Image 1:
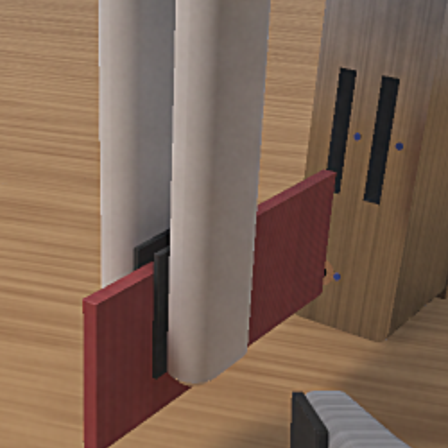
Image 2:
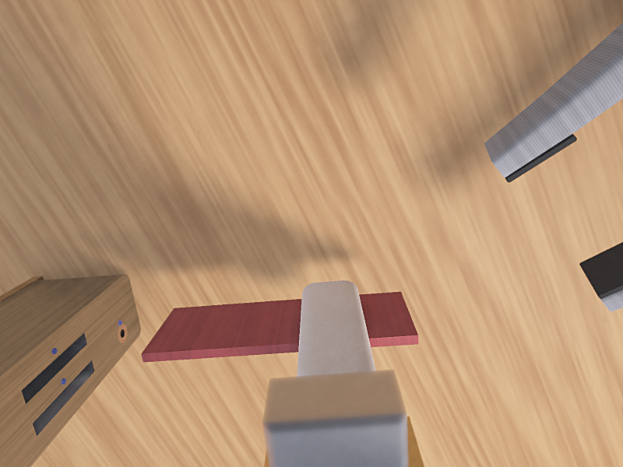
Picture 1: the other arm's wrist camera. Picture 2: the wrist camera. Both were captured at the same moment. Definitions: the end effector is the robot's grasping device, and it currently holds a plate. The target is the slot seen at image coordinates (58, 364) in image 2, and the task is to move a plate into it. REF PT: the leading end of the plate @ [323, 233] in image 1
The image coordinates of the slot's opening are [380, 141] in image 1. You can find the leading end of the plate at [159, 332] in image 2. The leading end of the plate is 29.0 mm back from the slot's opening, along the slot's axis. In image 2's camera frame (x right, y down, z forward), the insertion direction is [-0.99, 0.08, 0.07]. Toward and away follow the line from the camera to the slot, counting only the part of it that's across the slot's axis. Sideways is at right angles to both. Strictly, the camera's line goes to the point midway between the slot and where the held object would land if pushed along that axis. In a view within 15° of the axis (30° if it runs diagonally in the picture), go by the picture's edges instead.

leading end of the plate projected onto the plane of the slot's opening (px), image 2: [84, 337]
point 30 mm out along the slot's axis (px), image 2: [143, 359]
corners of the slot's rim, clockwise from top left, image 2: [21, 390], [84, 332], [87, 343], [25, 404]
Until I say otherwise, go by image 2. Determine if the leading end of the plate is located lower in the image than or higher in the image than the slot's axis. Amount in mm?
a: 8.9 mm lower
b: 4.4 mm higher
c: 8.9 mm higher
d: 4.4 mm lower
c
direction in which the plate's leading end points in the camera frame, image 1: [0.60, -0.37, 0.71]
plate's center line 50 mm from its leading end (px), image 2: [293, 323]
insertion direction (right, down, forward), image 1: [0.61, -0.36, 0.71]
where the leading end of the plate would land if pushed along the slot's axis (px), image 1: [373, 202]
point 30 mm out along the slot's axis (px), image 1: [327, 169]
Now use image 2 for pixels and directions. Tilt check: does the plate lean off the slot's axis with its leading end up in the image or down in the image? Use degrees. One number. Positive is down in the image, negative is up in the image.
0
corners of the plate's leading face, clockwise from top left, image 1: [323, 169], [336, 172], [322, 293], [310, 289]
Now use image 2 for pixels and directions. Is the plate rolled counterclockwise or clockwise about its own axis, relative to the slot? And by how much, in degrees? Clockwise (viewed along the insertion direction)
counterclockwise, 1 deg
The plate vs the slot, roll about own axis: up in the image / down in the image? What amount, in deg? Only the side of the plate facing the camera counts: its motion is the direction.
down, 1 deg
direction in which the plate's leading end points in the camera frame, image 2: [-1.00, 0.08, 0.06]
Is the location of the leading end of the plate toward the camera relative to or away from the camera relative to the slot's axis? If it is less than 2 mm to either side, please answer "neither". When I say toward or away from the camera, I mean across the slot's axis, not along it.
away
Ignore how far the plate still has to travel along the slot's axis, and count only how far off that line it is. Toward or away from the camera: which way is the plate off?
Away from the camera
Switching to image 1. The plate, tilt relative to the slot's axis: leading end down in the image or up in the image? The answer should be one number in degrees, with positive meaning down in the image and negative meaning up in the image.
-1
